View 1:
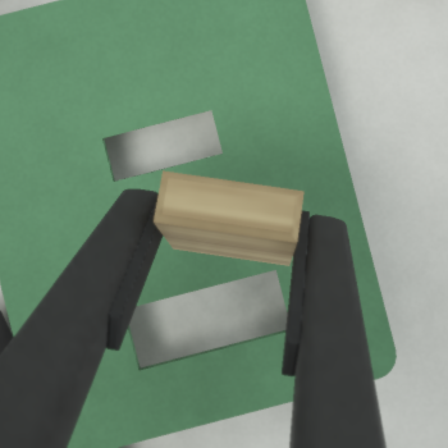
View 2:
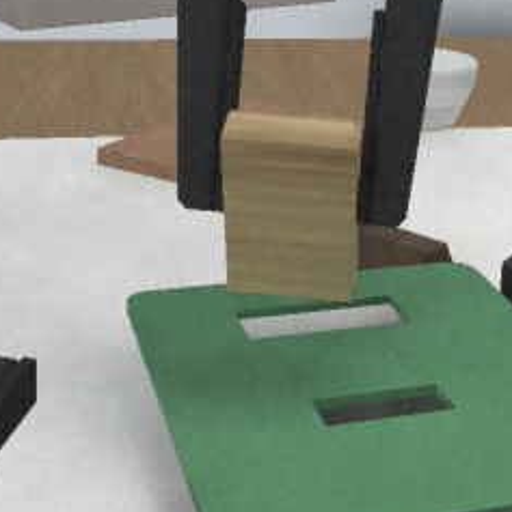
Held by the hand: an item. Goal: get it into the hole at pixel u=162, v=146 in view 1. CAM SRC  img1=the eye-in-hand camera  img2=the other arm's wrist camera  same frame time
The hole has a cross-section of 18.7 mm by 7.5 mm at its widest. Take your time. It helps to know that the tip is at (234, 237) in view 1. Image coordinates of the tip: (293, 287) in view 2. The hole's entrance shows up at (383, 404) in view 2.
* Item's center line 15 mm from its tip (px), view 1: (232, 221)
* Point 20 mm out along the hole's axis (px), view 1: (144, 152)
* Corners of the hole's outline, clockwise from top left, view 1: (102, 138), (211, 110), (222, 153), (113, 182)
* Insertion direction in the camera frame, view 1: [-0.01, 0.00, 1.00]
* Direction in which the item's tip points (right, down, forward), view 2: [-0.06, 0.77, 0.63]
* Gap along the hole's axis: 11.9 mm
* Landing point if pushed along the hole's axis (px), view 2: (292, 361)
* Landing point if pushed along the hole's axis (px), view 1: (237, 226)
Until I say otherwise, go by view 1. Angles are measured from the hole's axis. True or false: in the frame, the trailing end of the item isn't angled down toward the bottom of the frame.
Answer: True
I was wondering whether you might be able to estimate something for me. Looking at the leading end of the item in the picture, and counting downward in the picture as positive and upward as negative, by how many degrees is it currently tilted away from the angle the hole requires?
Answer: +17°
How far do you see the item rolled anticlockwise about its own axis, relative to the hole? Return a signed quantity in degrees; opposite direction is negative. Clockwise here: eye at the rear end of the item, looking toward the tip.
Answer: -23
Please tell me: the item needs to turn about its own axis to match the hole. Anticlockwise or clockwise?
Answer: Anticlockwise
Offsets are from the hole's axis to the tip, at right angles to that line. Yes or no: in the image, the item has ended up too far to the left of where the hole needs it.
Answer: No
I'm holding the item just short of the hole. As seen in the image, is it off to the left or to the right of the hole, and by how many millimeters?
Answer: To the right, 12.5 mm
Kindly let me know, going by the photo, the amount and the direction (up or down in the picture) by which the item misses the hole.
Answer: Down, 13.3 mm
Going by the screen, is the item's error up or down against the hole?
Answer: The error is down on the screen.
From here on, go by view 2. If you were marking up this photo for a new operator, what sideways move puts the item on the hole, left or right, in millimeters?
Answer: Right, 13.2 mm
